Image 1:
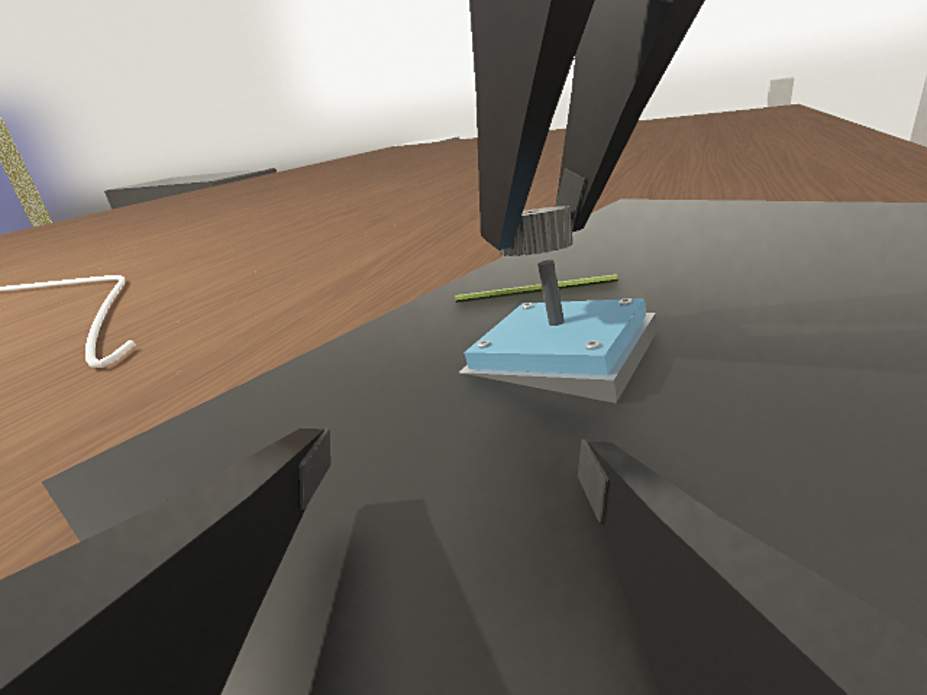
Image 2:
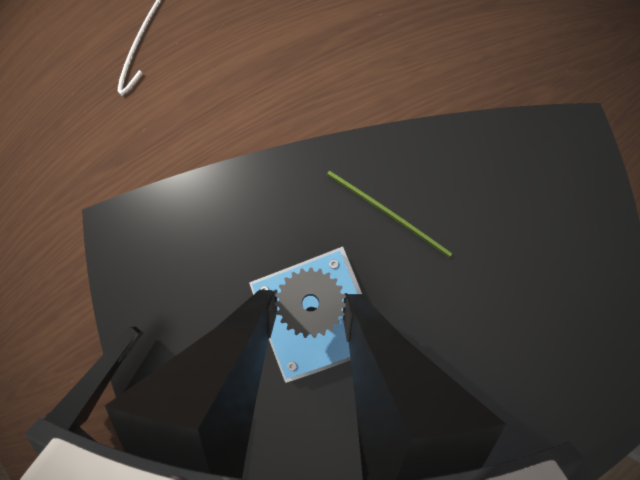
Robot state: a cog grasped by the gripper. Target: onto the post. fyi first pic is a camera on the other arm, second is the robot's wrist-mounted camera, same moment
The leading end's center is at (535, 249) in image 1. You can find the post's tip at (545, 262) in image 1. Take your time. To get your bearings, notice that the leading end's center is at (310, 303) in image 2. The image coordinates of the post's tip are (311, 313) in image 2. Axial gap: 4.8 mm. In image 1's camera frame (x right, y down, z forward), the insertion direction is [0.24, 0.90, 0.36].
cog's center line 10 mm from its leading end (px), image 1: (532, 220)
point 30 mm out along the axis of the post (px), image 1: (529, 175)
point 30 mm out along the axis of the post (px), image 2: (302, 313)
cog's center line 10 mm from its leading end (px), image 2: (310, 302)
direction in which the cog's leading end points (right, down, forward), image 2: [-0.02, 0.24, 0.97]
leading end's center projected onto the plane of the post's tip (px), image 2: (311, 304)
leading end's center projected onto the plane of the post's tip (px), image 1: (538, 261)
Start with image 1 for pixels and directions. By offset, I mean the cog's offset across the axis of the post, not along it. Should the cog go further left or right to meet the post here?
right
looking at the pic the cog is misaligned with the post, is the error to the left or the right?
to the left
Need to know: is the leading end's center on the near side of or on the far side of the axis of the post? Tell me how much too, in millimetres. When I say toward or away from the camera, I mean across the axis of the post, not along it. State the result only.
far side, 3 mm
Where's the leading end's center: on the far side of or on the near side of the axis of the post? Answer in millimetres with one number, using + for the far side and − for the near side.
3
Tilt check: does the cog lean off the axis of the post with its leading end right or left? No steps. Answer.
left
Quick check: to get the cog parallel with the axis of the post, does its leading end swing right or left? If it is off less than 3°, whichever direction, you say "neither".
right
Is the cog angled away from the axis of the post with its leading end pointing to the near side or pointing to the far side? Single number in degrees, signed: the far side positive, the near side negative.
-4
